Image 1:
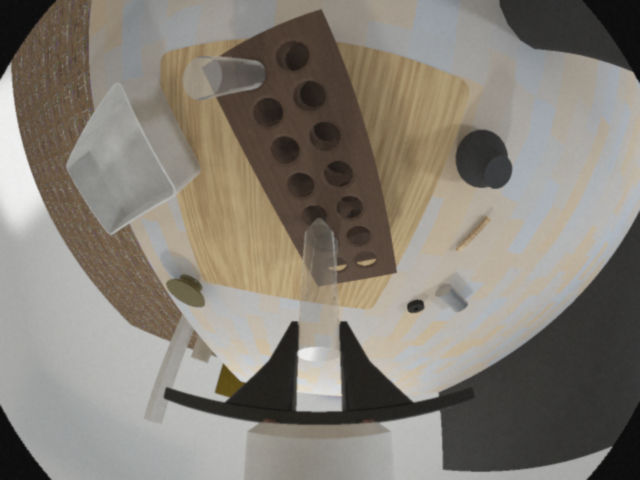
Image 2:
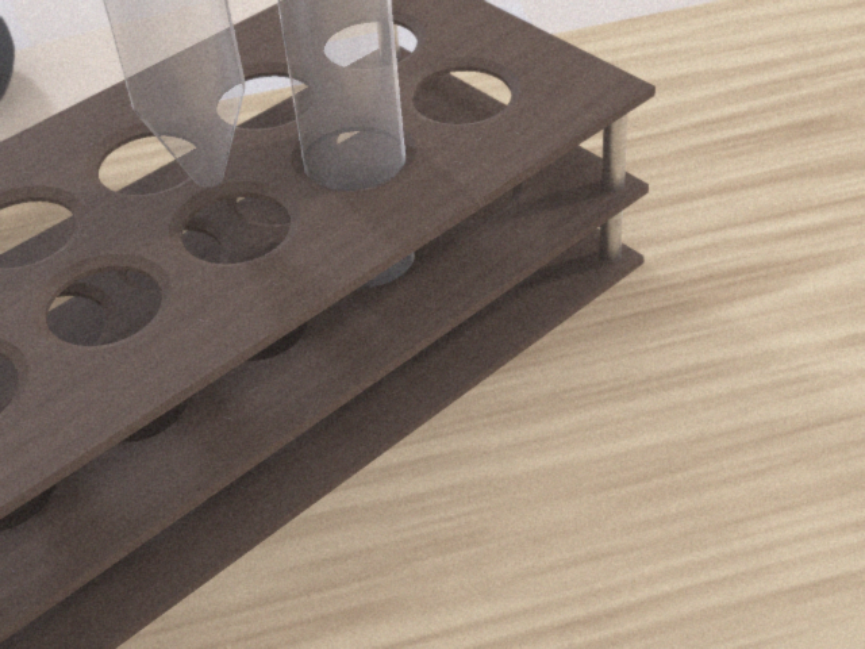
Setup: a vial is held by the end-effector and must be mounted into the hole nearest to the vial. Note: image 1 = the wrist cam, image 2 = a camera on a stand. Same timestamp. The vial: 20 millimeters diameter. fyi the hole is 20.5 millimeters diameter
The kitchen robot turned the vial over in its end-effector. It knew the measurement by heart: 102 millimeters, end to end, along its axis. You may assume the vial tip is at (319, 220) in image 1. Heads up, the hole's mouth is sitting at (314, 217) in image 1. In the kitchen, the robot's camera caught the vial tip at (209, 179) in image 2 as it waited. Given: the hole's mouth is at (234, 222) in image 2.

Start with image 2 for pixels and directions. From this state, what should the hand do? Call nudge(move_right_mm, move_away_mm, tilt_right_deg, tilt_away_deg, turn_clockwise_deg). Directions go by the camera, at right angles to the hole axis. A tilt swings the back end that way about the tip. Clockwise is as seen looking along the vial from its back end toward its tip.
nudge(2.8, -4.1, 1, -5, 0)
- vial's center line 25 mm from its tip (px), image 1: (319, 242)
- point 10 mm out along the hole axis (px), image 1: (312, 224)
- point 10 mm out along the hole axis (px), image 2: (225, 179)
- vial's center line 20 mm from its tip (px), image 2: (186, 83)
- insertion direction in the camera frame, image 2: [0.06, 0.71, 0.70]
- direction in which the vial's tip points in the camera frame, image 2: [0.10, 0.77, 0.64]
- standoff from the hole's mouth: 7.6 mm
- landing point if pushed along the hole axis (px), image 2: (216, 212)
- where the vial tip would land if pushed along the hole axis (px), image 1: (320, 215)
